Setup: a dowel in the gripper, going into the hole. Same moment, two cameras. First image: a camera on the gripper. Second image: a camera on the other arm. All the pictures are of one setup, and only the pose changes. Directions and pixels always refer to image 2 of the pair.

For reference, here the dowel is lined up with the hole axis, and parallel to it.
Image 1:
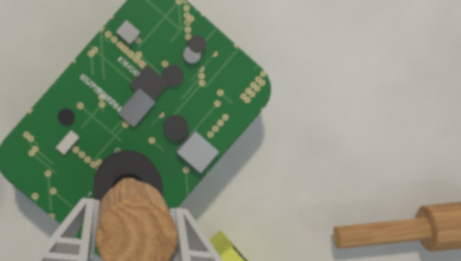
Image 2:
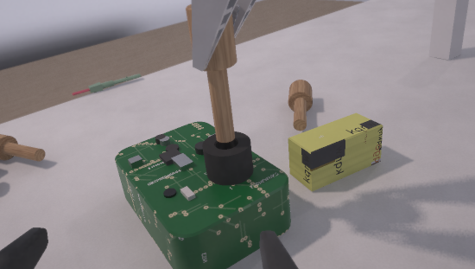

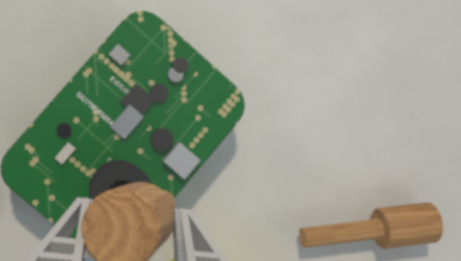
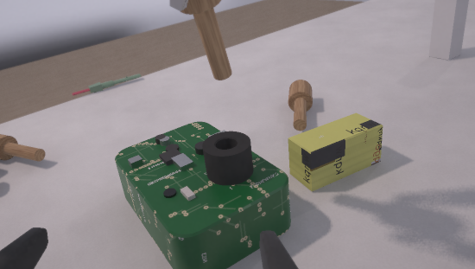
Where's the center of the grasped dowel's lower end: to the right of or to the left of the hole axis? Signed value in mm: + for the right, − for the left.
2.1

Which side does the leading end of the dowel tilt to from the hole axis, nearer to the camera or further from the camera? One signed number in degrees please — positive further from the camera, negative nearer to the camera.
16

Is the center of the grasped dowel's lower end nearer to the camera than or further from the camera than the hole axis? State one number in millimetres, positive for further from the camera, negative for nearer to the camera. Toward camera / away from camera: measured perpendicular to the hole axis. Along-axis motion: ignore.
8.3

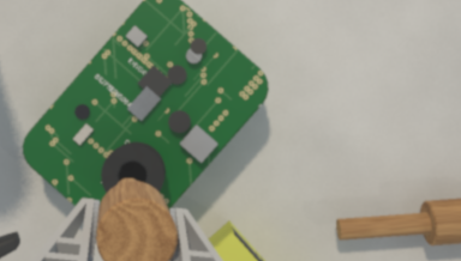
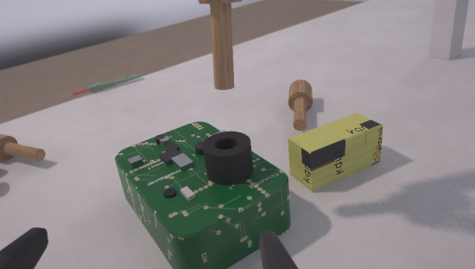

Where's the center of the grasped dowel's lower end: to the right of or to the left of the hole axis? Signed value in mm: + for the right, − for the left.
2.1

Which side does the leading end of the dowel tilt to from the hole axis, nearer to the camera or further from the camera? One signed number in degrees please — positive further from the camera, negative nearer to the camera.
-6

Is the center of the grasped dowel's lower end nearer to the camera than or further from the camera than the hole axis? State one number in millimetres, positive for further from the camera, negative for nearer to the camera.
0.4

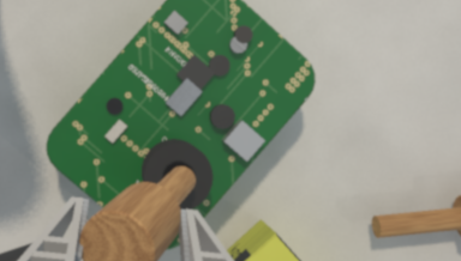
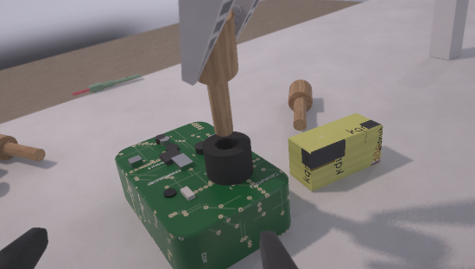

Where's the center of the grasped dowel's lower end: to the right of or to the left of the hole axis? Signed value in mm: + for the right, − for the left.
-0.2

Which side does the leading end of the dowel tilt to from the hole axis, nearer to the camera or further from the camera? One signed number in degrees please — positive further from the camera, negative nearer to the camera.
22

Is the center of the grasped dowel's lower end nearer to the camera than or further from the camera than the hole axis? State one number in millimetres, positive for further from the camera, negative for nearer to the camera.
0.4

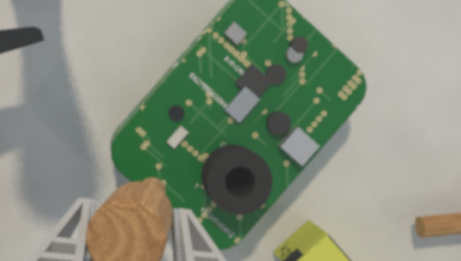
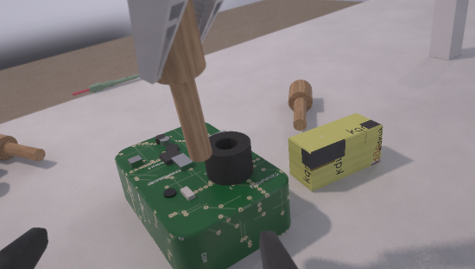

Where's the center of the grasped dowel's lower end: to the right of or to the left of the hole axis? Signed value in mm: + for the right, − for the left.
-9.9

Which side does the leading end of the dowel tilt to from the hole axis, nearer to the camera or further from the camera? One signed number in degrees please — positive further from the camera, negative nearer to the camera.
9

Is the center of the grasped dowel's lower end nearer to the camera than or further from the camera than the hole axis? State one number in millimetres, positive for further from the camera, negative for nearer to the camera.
-25.8

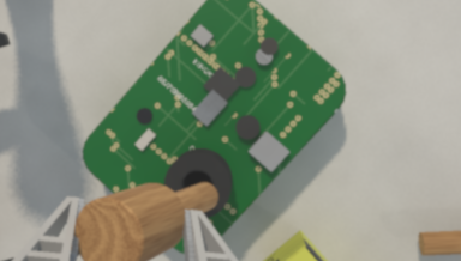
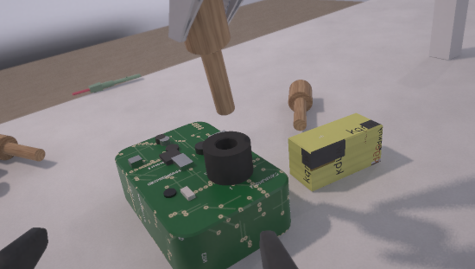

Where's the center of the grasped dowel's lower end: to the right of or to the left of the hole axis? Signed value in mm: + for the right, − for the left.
1.5

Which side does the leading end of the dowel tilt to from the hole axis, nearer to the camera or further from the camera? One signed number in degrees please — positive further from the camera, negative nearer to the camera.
16

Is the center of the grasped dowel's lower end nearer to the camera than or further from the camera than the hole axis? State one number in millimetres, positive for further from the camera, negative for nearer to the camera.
3.0
